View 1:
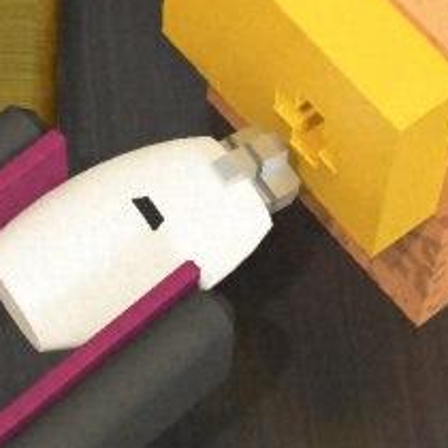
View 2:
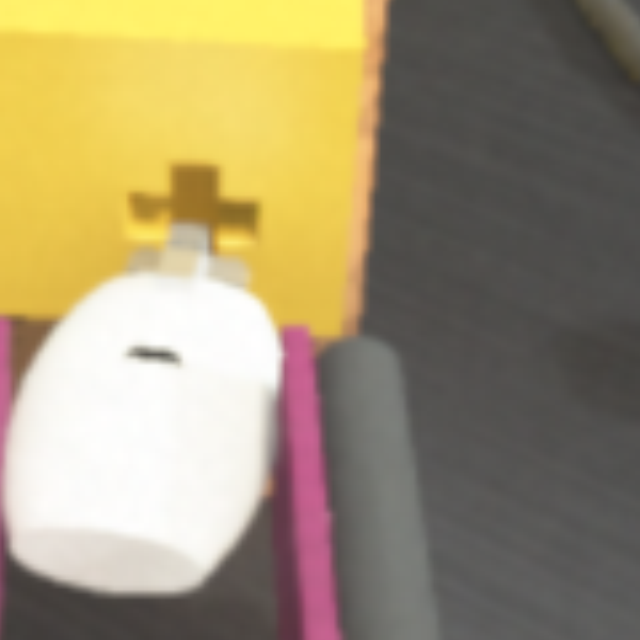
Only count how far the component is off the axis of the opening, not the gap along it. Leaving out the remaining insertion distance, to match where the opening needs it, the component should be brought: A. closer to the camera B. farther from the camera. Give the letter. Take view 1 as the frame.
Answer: A
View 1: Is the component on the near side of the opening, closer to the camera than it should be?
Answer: No
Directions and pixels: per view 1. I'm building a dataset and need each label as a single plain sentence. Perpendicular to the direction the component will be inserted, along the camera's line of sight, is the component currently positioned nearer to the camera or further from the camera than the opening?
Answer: It is positioned further from the camera.
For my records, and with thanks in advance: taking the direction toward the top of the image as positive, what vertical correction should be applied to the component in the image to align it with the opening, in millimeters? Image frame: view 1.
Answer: +1 mm
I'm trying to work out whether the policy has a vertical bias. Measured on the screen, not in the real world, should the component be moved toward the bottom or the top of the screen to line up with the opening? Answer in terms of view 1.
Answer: Top
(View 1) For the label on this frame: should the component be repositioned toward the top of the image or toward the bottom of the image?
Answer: Top
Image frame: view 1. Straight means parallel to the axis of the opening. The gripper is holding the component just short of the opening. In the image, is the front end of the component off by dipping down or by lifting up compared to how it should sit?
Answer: down
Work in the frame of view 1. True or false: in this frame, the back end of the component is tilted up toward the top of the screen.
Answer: True
